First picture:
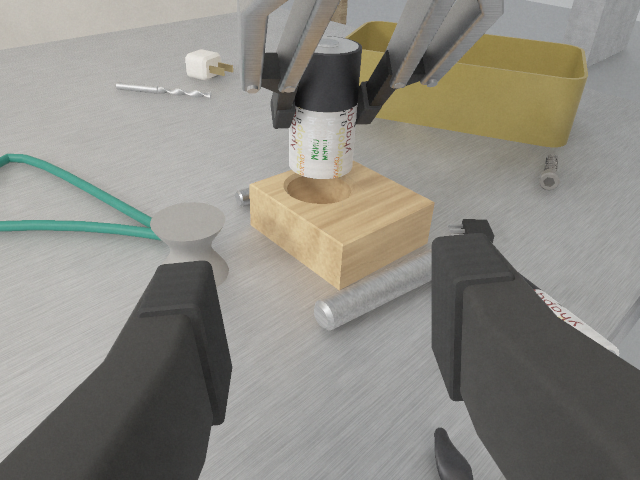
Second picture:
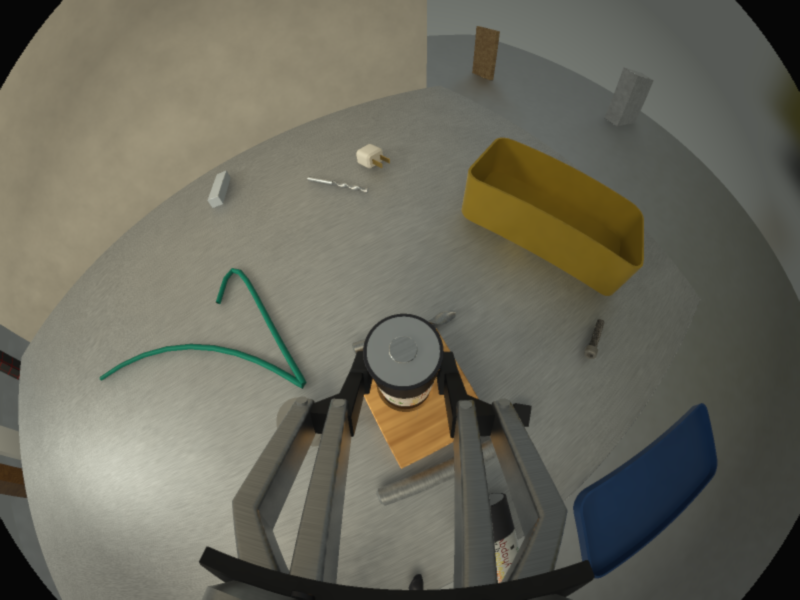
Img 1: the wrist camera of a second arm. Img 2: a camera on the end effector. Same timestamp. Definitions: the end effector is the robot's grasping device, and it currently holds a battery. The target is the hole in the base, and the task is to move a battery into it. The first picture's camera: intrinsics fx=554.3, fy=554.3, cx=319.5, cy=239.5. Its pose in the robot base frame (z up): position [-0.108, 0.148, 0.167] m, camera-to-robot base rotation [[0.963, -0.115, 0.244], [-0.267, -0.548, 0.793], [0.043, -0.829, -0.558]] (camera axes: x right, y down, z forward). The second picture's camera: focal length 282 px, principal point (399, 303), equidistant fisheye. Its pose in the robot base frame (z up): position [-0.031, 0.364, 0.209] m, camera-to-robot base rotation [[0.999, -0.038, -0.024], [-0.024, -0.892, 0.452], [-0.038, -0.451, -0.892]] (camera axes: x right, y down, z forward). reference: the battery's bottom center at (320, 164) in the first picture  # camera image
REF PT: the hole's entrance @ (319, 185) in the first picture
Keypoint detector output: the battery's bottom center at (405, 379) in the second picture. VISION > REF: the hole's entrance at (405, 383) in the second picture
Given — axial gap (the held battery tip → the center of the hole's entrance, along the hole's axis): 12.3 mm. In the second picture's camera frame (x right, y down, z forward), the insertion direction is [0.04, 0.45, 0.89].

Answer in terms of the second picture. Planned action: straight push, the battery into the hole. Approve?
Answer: Yes. It's lined up and straight, so guide it straight in.
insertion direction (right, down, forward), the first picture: [-0.04, 0.83, 0.56]
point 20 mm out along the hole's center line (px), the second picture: (405, 377)
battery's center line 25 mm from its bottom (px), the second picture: (404, 370)
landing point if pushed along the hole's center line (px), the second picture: (406, 383)
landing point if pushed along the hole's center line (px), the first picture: (319, 185)
